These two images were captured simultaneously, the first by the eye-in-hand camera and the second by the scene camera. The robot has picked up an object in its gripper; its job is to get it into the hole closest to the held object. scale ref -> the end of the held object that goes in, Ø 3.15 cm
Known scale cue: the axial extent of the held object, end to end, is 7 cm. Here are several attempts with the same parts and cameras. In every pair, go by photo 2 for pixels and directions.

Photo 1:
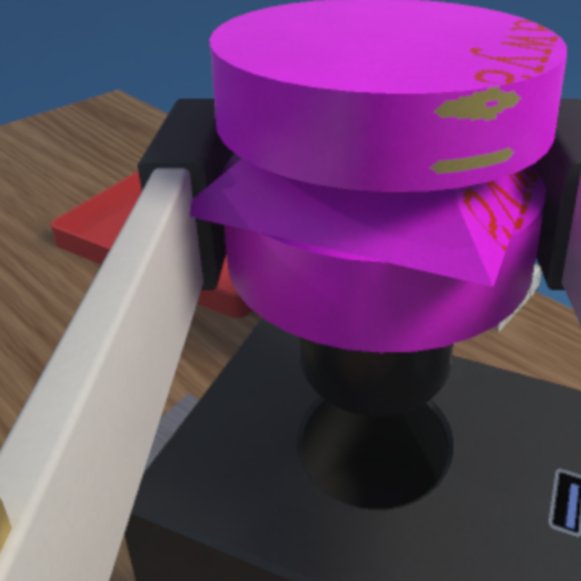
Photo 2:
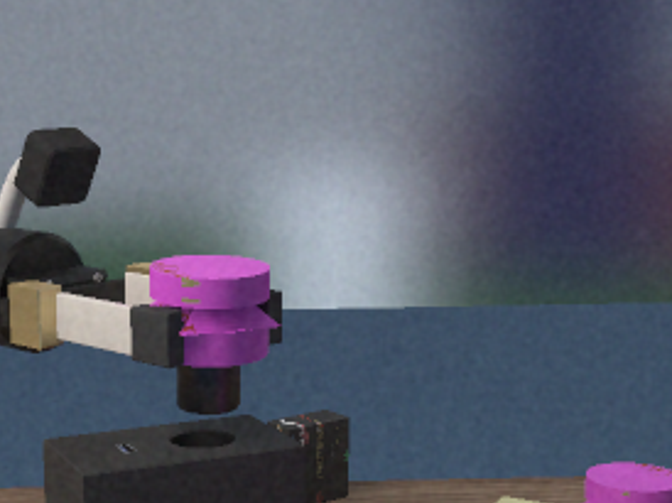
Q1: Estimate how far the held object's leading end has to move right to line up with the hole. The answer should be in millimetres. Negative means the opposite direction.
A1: -3

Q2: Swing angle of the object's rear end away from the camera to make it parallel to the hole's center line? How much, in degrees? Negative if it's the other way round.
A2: 2.4

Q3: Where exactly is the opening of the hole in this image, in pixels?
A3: (201, 438)

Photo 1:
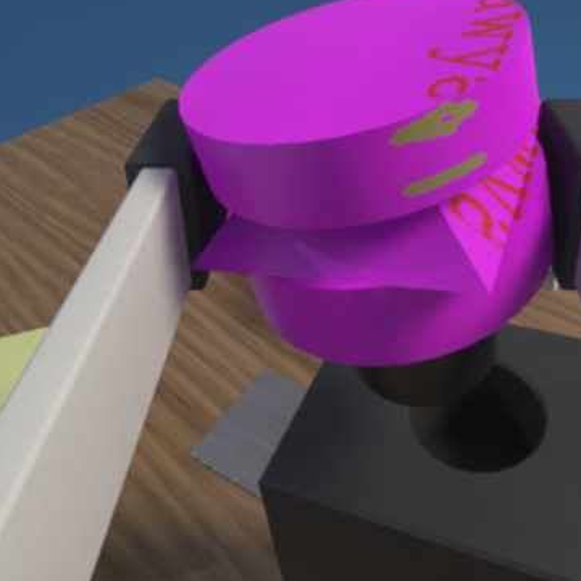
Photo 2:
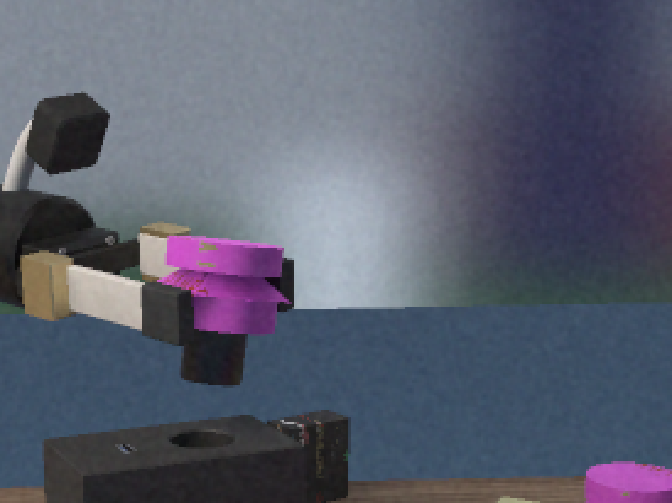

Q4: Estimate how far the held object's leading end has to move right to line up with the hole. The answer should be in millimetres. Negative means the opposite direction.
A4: -5

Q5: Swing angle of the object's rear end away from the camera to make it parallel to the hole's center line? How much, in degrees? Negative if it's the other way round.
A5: -5.8

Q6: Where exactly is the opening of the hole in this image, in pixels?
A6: (201, 438)

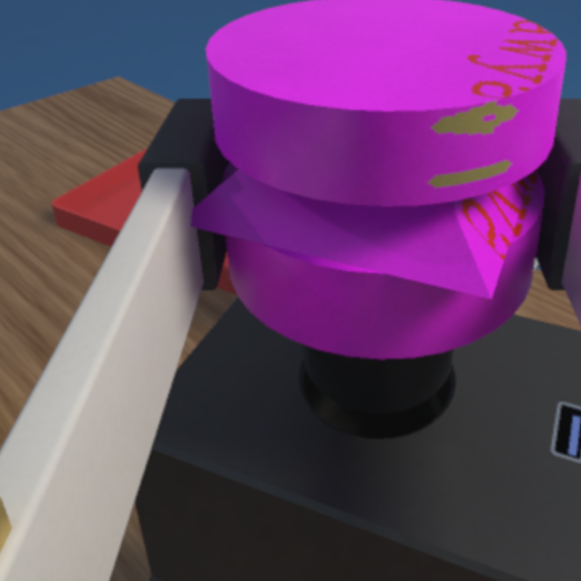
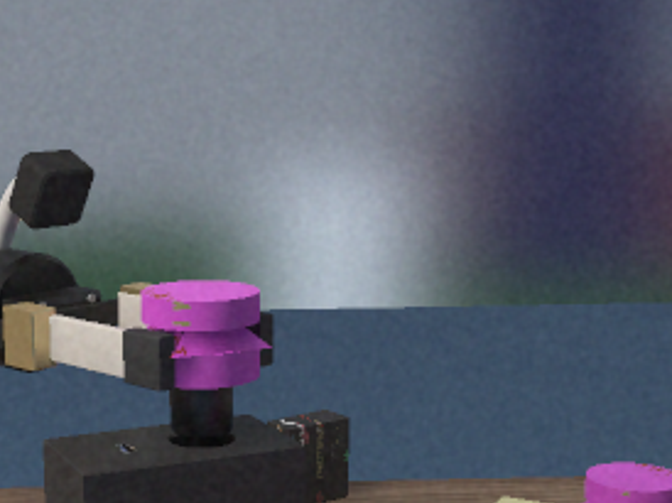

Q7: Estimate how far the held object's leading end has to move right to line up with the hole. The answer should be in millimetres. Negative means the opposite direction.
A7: 0

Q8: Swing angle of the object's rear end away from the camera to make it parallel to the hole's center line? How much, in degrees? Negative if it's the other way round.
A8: 0.0

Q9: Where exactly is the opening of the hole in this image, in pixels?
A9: (201, 438)

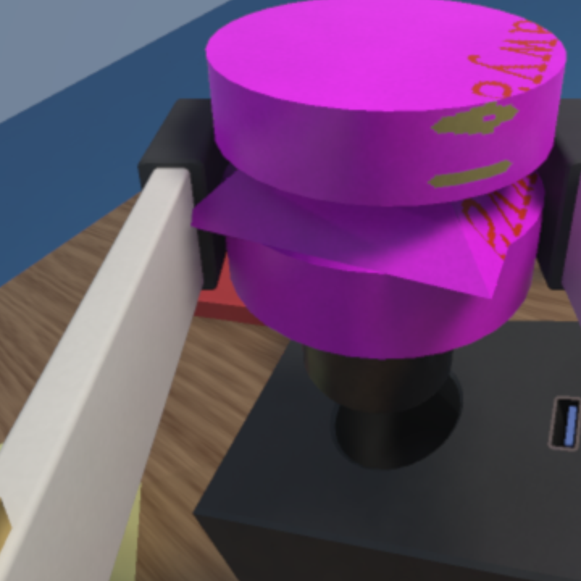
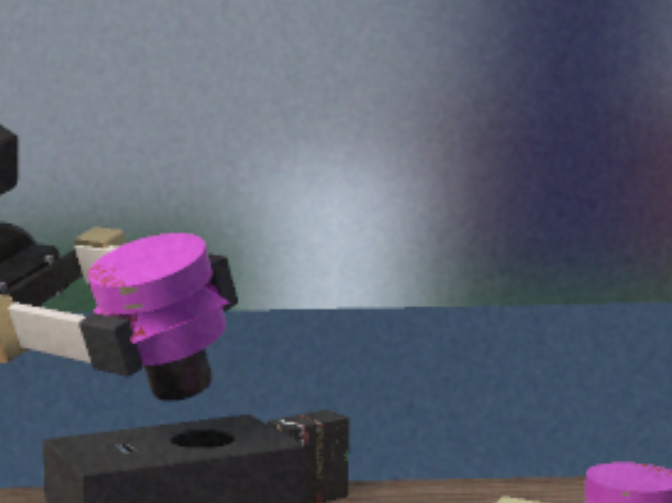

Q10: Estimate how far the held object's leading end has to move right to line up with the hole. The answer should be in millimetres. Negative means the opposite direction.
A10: 9

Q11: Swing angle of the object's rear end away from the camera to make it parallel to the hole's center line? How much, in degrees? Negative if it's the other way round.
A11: 13.0

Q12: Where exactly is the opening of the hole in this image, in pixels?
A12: (201, 438)

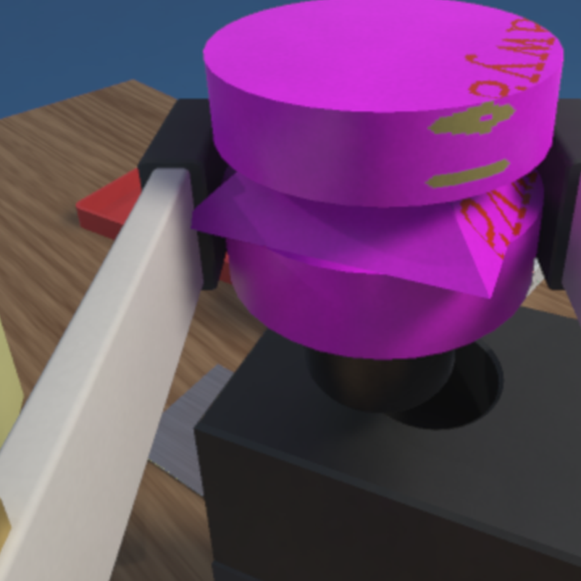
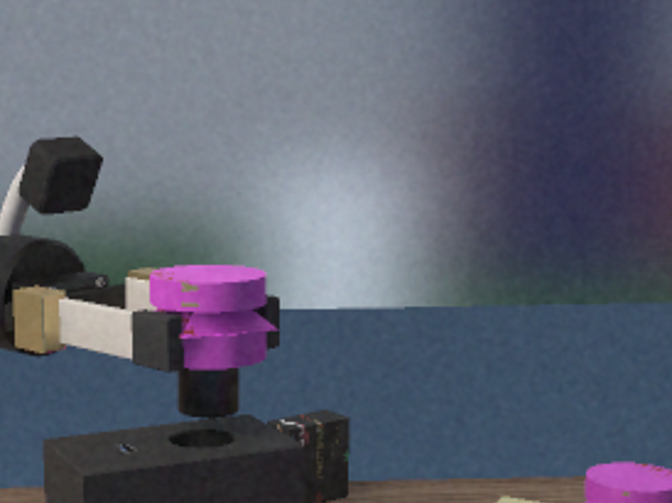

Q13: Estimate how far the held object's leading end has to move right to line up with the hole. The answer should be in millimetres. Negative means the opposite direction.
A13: -3

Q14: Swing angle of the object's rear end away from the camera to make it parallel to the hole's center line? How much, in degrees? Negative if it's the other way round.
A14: -0.6

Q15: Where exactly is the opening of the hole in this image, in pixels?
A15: (201, 438)

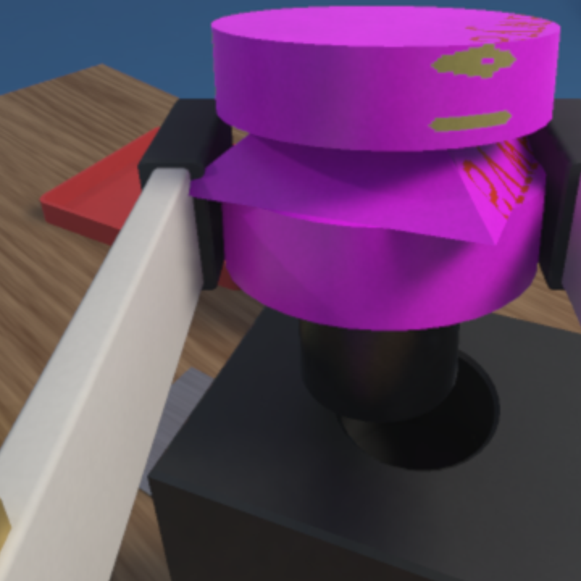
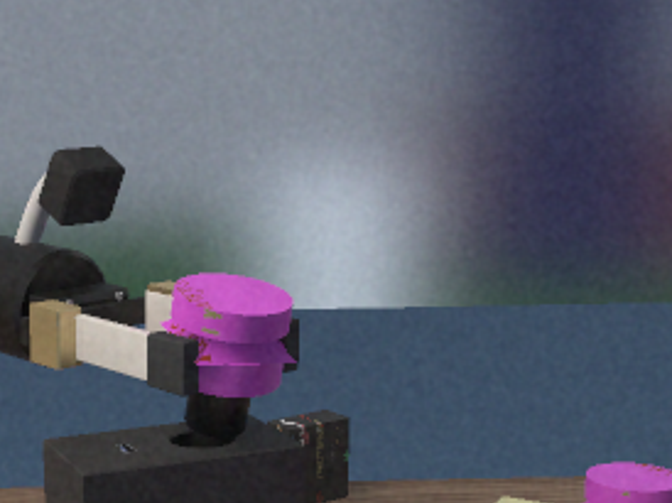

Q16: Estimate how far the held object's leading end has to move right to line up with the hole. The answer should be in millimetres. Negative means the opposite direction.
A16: -7

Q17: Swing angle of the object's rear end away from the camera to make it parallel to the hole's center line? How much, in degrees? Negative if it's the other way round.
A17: 8.7

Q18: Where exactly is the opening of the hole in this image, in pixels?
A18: (201, 438)
